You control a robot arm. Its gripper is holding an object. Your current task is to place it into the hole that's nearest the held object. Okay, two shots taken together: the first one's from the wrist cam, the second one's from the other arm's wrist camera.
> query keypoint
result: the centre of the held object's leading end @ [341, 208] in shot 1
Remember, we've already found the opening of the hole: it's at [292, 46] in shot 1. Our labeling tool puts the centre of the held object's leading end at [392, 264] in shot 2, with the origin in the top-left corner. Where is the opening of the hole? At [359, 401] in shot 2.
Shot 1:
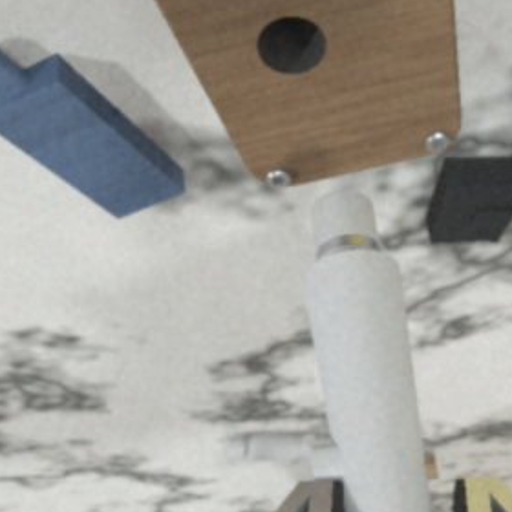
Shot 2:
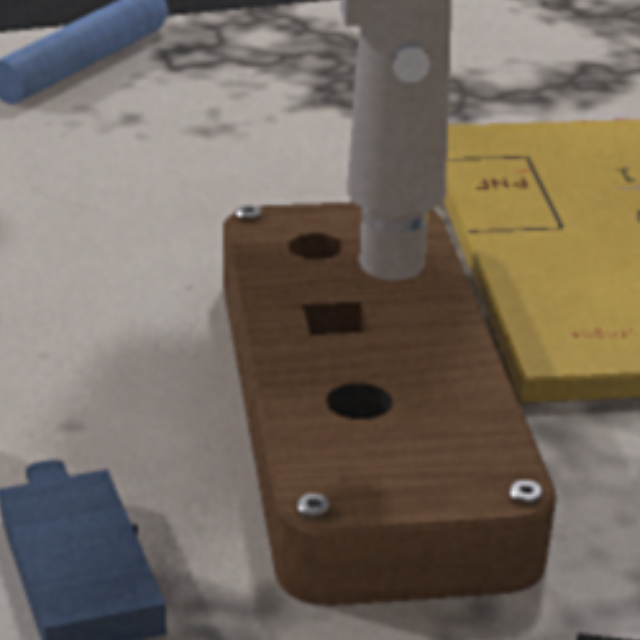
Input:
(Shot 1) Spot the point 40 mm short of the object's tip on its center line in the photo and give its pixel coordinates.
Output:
[379, 452]

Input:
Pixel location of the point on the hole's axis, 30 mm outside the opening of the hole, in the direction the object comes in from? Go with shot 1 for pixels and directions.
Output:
[314, 202]

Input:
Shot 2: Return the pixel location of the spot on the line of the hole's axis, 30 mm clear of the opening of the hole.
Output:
[367, 238]

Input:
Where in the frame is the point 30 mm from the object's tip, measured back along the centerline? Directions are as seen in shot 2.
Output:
[402, 75]

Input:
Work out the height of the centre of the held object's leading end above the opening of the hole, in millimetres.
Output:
28 mm

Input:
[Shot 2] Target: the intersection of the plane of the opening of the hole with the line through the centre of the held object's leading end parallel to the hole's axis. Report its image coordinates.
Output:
[383, 417]

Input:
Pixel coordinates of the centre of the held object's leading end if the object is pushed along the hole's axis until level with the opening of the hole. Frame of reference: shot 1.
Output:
[318, 67]

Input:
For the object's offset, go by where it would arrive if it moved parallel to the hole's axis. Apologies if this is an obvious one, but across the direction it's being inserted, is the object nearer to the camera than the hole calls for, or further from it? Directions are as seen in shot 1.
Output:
further

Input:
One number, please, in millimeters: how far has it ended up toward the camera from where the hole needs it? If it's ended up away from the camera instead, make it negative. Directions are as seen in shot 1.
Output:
-5 mm
